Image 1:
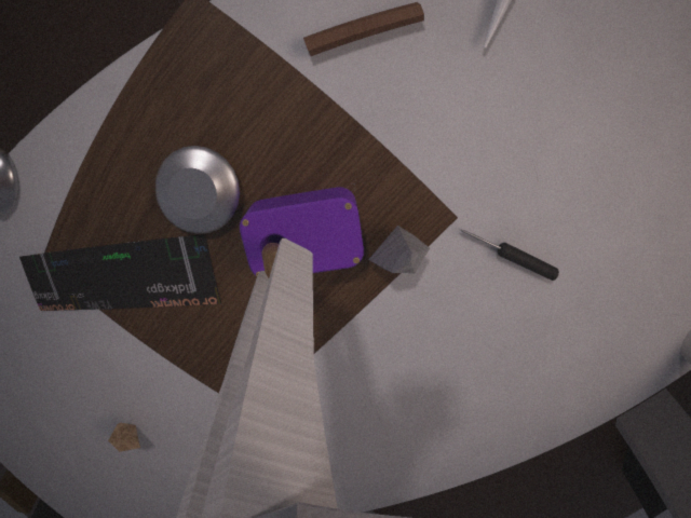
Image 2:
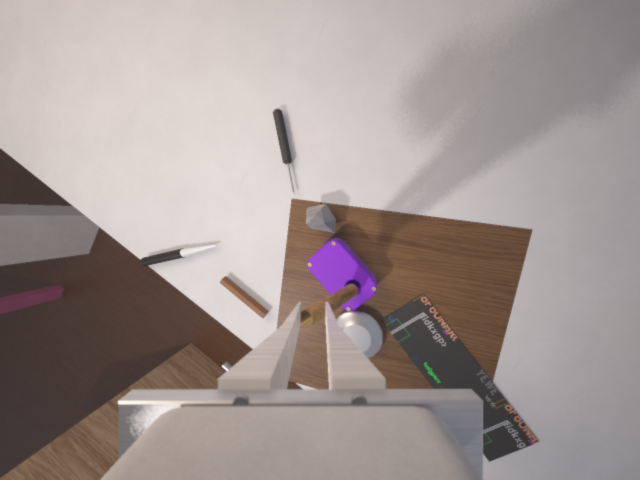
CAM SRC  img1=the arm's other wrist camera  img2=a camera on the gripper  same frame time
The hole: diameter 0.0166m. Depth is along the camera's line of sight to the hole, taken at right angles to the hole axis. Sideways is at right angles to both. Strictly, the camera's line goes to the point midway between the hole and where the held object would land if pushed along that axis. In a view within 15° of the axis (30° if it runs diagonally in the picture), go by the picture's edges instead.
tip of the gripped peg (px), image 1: x=273, y=253
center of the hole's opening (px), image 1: x=274, y=247
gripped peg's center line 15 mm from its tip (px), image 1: x=274, y=255
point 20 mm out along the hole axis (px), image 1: x=270, y=261
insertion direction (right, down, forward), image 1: [-0.03, -0.42, 0.91]
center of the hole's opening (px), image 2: x=353, y=287
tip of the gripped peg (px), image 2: x=352, y=290
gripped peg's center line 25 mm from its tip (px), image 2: x=340, y=297
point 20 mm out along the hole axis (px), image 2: x=351, y=293
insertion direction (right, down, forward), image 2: [0.22, -0.11, 0.97]
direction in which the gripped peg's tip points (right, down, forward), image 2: [0.58, -0.11, 0.81]
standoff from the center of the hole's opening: 9.5 mm
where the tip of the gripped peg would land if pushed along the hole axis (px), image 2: x=352, y=287
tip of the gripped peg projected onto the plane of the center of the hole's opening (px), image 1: x=275, y=247
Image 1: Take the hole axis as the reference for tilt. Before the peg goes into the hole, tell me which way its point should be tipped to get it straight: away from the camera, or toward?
Toward
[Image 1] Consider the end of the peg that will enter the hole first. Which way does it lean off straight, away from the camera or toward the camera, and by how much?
Away from the camera, 22°
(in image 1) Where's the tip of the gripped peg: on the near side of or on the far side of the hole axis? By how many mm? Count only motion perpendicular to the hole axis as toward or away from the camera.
near side, 0.1 mm
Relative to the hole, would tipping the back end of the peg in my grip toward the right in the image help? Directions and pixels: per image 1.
No
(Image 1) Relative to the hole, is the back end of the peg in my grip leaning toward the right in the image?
Yes
